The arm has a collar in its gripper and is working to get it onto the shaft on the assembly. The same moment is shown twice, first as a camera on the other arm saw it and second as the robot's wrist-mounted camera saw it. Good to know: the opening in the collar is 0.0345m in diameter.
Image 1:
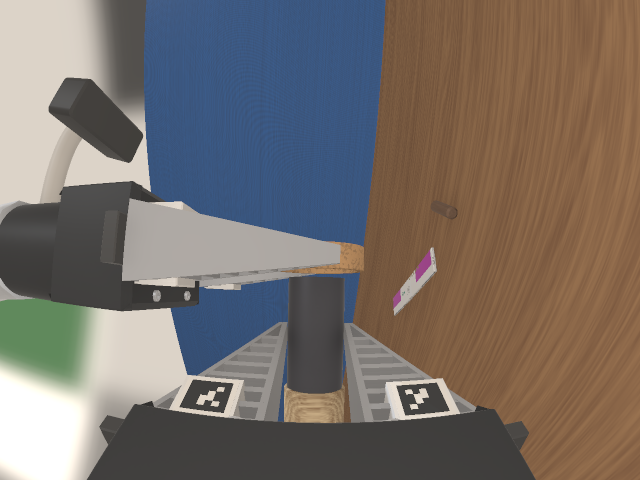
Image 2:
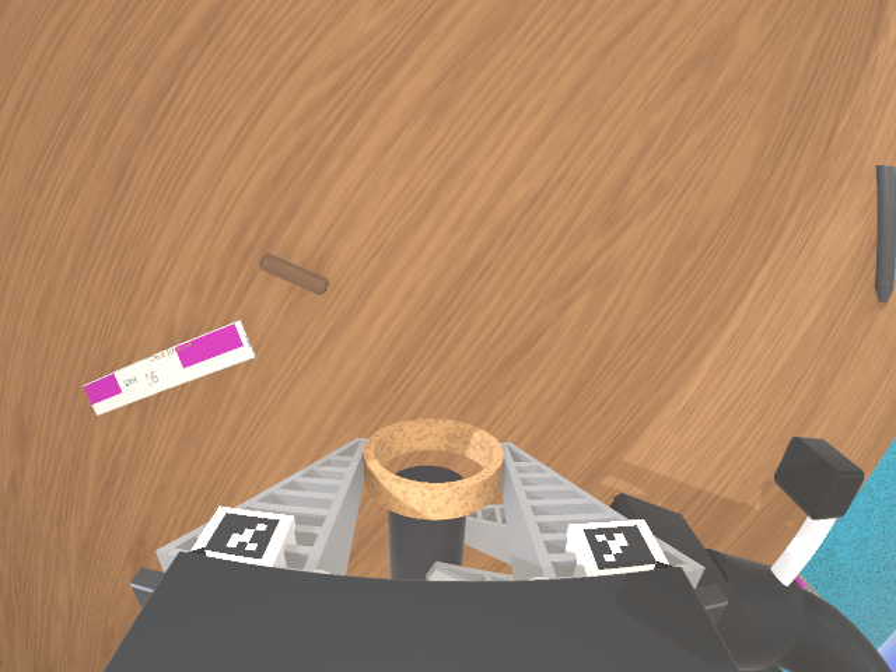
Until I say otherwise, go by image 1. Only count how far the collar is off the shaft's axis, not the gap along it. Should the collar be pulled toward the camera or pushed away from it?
pushed

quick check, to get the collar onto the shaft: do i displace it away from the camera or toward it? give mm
away from the camera, 1.4 mm
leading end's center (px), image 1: [317, 271]
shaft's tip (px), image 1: [316, 278]
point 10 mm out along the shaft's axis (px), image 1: [317, 255]
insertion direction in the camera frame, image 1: [-0.02, 0.99, -0.15]
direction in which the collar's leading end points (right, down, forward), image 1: [-0.02, 0.99, -0.15]
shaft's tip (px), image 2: [427, 486]
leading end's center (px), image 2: [432, 478]
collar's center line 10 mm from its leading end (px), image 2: [433, 450]
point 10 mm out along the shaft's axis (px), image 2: [428, 459]
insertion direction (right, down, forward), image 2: [-0.03, 0.96, 0.29]
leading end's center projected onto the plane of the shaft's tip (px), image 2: [432, 486]
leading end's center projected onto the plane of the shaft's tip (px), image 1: [317, 277]
